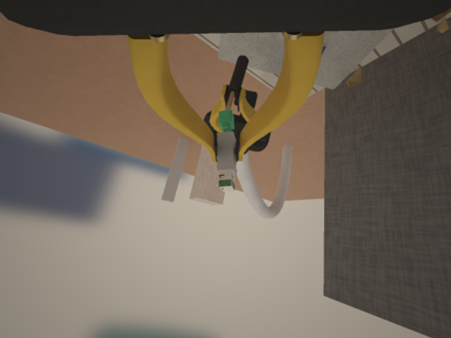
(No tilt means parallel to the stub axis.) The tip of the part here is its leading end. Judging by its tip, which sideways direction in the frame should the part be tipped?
Right
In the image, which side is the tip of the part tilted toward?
Left
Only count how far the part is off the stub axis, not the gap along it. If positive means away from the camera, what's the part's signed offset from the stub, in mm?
-4.7 mm
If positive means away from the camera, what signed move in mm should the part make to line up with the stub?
+4.7 mm
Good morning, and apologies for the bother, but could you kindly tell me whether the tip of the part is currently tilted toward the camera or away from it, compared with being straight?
Away
